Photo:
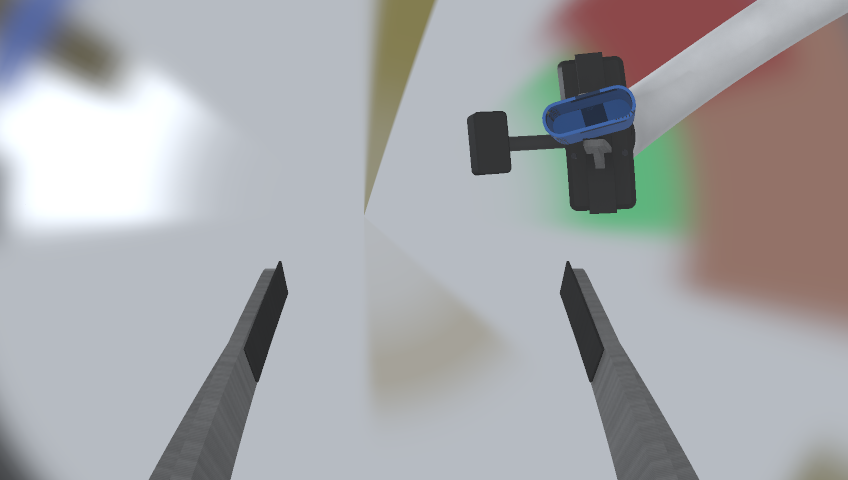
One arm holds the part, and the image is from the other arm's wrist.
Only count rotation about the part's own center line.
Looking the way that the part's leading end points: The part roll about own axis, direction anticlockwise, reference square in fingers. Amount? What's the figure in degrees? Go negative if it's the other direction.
-11

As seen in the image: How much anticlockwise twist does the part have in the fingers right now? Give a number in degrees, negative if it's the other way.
11

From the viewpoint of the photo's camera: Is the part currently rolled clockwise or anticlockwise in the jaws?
Anticlockwise

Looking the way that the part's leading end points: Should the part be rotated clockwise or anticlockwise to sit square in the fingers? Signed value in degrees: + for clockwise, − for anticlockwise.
-11
